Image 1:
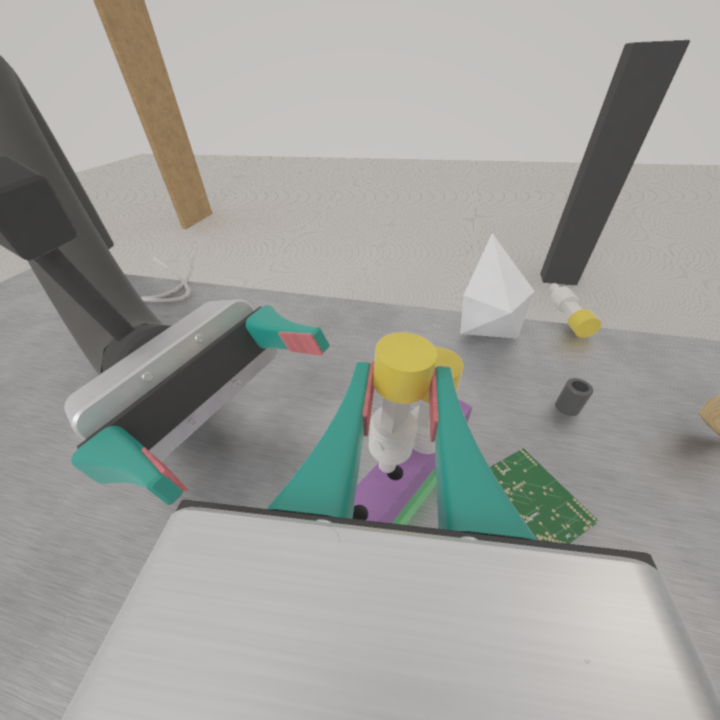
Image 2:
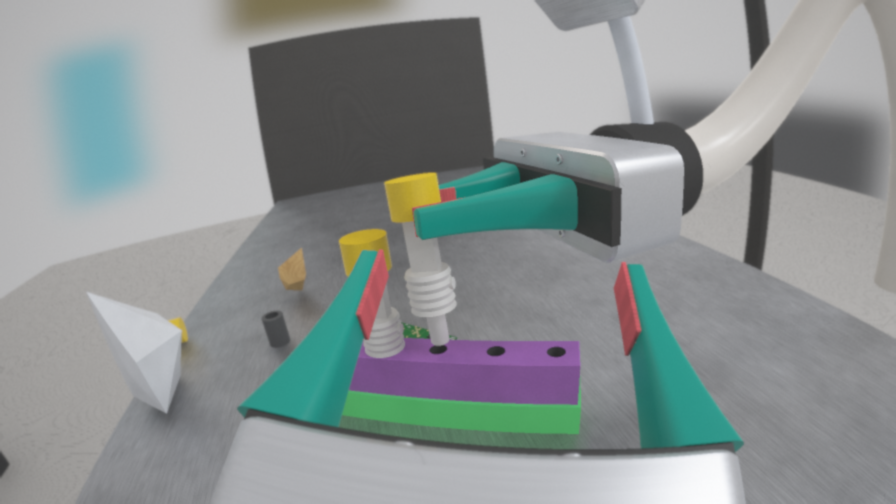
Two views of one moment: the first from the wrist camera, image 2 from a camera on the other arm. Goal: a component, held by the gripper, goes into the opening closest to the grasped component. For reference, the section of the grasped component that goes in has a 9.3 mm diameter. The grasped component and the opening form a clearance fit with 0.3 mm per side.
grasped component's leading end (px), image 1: (386, 465)
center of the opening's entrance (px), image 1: (395, 472)
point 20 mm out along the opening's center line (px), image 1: (396, 453)
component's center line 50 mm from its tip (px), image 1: (396, 406)
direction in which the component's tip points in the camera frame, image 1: [-0.04, 0.75, 0.66]
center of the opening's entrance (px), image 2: (438, 349)
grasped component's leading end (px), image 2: (440, 341)
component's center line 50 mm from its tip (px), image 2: (422, 248)
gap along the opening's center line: 7.7 mm
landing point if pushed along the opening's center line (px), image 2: (442, 353)
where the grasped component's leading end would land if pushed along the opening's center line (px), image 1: (386, 472)
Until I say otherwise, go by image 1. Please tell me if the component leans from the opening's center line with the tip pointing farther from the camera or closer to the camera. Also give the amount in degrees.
closer, 1.3 degrees
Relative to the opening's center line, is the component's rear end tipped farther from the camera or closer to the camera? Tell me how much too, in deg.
farther, 1.3 degrees
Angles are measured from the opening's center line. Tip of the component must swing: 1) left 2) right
2
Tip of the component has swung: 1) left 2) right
1
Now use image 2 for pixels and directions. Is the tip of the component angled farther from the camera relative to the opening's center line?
no
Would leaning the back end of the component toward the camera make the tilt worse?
No
